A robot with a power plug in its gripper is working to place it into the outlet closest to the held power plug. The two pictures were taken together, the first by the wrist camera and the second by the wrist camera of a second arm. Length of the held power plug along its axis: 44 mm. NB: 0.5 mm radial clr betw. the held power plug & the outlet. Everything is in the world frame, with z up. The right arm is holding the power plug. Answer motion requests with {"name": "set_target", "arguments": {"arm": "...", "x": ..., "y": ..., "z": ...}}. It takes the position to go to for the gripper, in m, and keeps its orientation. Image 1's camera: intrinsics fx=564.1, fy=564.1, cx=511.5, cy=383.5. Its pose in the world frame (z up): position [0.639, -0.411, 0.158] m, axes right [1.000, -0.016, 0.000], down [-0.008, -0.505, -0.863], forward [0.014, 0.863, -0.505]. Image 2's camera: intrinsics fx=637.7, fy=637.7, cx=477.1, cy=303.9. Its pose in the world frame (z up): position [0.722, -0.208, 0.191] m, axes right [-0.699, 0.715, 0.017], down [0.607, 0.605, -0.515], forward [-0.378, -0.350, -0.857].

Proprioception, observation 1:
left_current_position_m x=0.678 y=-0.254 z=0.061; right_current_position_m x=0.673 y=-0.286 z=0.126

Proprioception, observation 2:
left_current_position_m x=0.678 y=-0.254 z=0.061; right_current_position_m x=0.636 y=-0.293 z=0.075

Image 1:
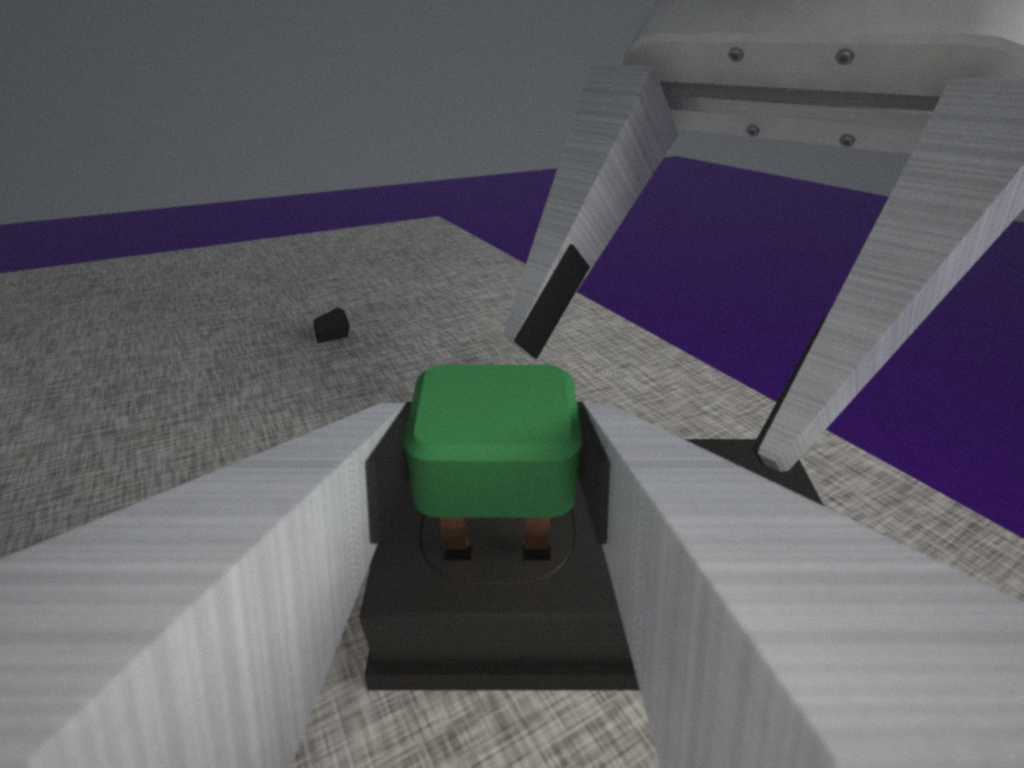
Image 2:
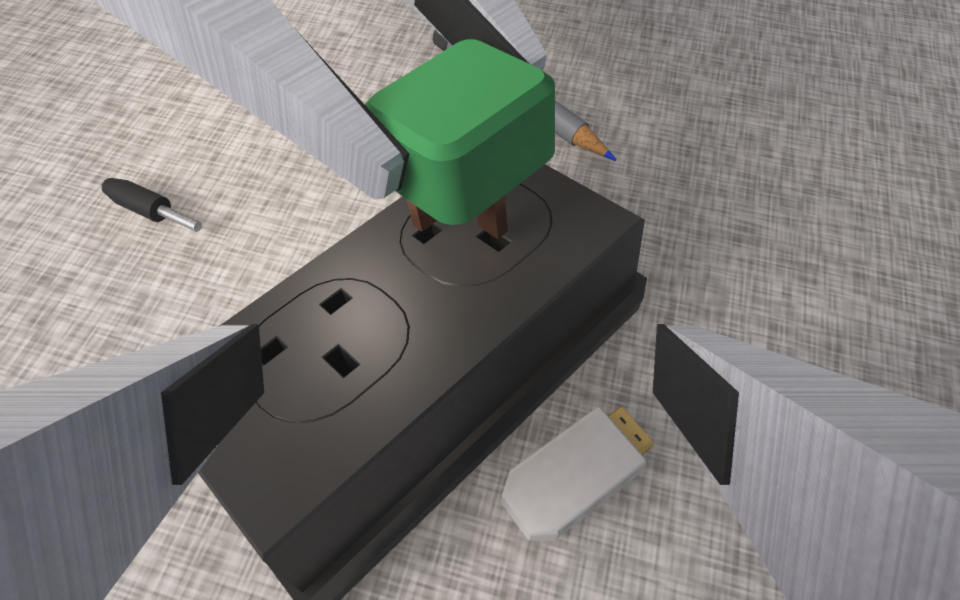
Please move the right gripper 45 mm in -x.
{"name": "set_target", "arguments": {"arm": "right", "x": 0.591, "y": -0.293, "z": 0.075}}
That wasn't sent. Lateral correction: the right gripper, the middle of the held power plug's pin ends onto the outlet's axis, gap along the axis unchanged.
{"name": "set_target", "arguments": {"arm": "right", "x": 0.636, "y": -0.293, "z": 0.075}}
